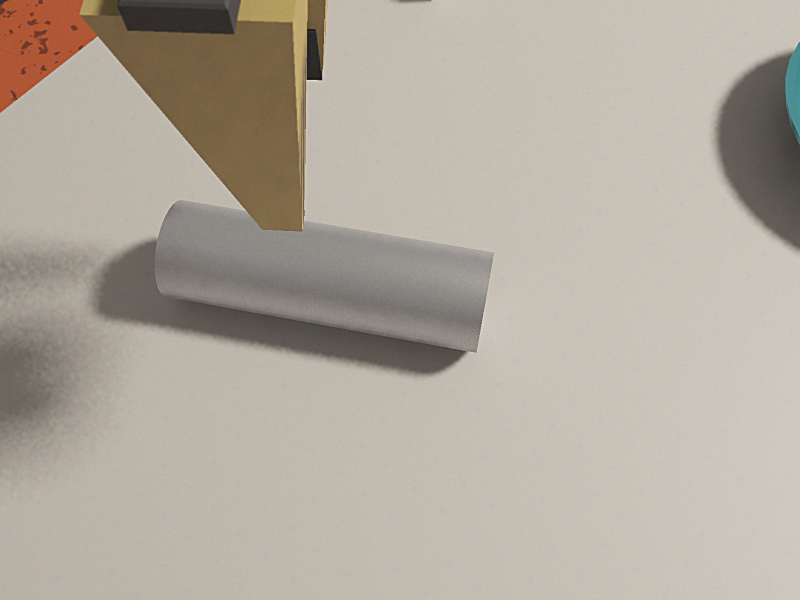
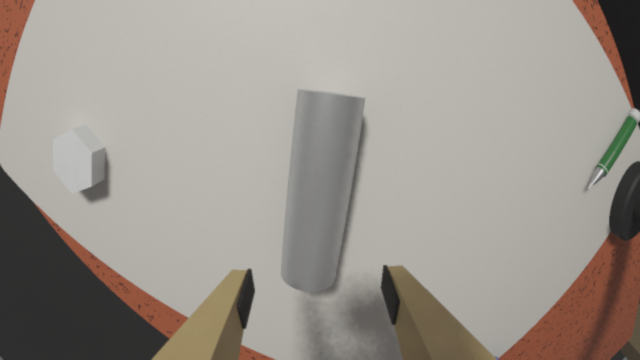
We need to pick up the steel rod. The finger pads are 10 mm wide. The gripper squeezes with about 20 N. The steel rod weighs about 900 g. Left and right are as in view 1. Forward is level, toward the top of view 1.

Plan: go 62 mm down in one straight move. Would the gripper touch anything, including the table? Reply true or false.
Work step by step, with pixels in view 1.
Path of the gripper's tip: [295, 143] to [318, 252]
Height above the table: 93 mm to 31 mm
Nothing is in the way.
Answer: false
